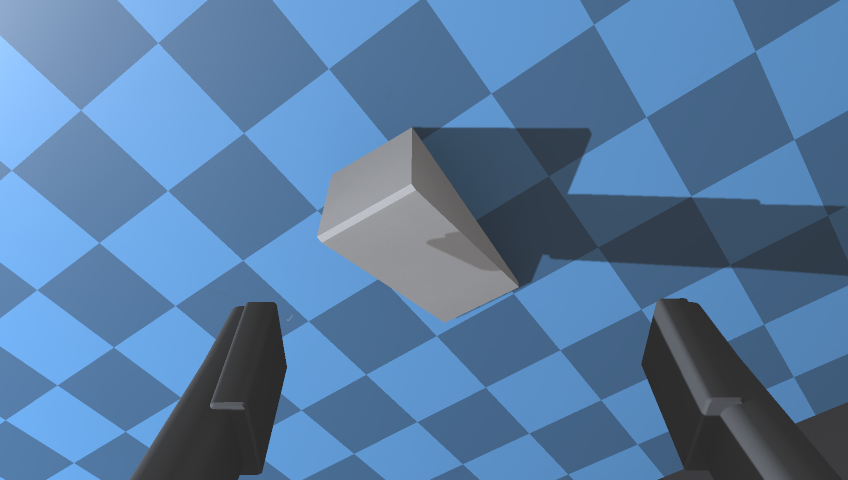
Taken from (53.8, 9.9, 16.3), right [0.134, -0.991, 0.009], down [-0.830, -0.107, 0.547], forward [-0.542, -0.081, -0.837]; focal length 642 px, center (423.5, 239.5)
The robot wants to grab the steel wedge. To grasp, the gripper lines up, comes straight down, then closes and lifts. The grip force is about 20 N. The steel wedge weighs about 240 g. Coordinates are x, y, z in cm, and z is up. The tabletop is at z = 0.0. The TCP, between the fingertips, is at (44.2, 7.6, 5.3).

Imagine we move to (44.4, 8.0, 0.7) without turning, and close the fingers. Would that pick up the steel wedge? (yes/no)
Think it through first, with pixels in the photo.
Open fingertips: (297, 221) and (589, 218)
Their height above the table: 0.7 cm
Way in: clear.
The fingers overlap it by 2.5 cm from their tips.
Width at the pads: 3.7 cm
Once gripped, the pads press on it head-on.
Weight: about 240 g
Center of mass: (414, 230), 0.3 cm horizontally from the middle of where it's gripped
The pads can hold that.
Answer: yes
